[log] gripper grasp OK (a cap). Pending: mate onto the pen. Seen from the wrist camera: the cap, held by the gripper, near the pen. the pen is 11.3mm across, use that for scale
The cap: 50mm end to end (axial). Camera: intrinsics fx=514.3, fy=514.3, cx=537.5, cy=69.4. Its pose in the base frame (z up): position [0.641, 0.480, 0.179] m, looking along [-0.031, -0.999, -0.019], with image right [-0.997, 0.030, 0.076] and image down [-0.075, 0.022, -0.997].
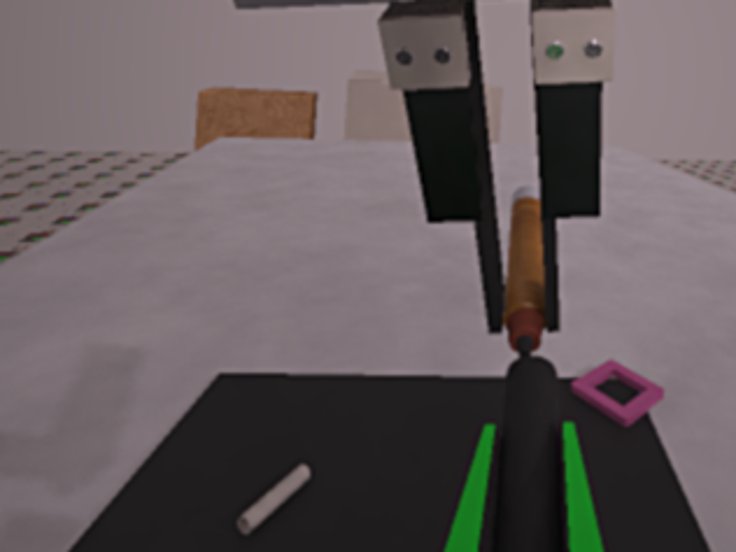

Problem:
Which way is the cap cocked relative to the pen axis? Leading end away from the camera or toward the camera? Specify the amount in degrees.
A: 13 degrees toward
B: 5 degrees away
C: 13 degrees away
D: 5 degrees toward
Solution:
B
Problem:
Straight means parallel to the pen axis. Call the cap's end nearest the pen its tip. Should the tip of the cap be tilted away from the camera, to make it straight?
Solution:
No
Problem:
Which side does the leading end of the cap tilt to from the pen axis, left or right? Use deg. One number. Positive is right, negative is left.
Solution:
0
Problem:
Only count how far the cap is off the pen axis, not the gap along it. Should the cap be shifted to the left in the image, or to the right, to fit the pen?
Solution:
It should be shifted to the left.
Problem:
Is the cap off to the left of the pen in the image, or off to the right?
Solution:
It's off to the right.
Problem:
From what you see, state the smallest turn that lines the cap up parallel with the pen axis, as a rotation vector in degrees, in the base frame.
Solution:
[-5, 0, 1]
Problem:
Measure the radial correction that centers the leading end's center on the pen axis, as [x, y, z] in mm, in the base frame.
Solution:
[2.1, -0.6, -1.8]
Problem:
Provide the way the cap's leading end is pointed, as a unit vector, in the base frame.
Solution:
[-0.01, -0.97, 0.25]
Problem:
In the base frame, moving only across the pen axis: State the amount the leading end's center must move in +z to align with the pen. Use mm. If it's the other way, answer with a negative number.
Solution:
-2
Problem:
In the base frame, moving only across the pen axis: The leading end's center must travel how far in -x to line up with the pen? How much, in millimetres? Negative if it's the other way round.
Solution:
-2
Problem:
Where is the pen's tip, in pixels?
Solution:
(524, 356)
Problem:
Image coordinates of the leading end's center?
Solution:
(531, 374)
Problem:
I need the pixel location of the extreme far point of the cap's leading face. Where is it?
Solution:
(531, 395)
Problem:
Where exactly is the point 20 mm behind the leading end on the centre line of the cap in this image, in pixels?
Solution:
(530, 443)
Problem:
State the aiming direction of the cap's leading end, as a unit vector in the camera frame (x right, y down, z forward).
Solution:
[0.00, -0.27, 0.96]
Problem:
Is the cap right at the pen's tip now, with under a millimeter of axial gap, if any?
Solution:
no
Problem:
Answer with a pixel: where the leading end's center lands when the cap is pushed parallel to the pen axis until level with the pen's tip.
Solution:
(531, 351)
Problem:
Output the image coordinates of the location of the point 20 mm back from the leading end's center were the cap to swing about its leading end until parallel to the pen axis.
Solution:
(530, 448)
